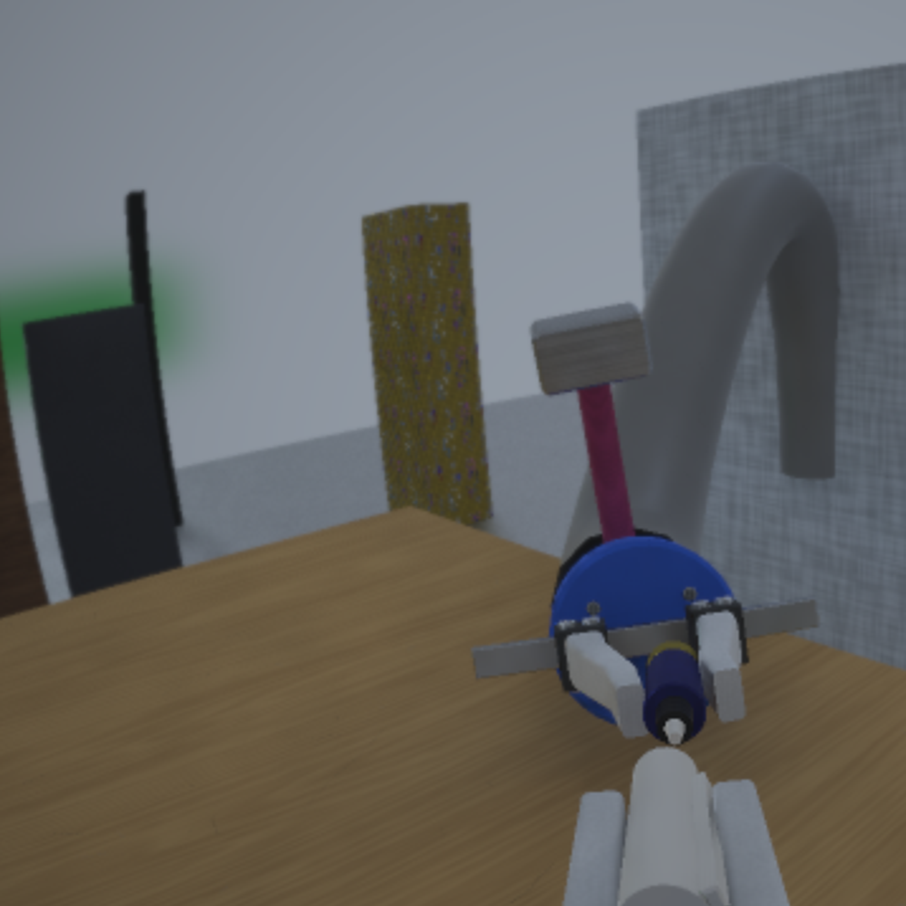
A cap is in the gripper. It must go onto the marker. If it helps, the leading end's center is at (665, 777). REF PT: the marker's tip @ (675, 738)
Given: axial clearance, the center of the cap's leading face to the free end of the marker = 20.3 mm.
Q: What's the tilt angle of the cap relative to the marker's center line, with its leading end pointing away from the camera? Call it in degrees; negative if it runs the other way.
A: 0
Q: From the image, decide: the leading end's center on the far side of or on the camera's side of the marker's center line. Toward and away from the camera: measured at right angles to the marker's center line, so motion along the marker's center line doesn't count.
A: Far side
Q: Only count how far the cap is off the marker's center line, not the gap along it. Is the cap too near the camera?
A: No
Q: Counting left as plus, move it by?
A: -1.9 mm
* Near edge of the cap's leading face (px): (665, 746)
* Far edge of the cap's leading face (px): (665, 806)
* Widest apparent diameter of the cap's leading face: 65 px
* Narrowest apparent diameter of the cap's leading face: 60 px
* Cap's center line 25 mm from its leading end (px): (665, 828)
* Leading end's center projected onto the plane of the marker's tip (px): (665, 744)
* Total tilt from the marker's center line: 0°
